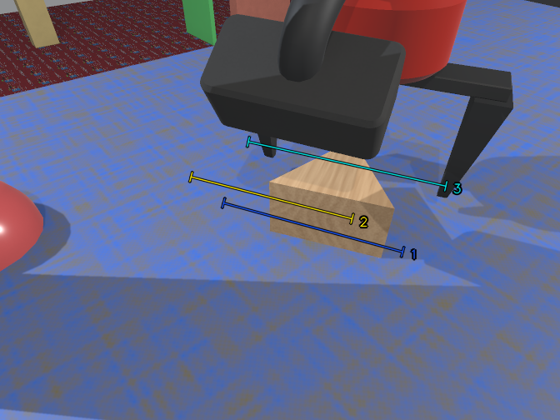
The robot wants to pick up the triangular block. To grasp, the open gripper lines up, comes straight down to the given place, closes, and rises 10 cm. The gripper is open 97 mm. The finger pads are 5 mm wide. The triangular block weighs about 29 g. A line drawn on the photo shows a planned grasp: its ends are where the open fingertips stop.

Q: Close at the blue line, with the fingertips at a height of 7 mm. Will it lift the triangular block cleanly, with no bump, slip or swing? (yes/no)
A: yes
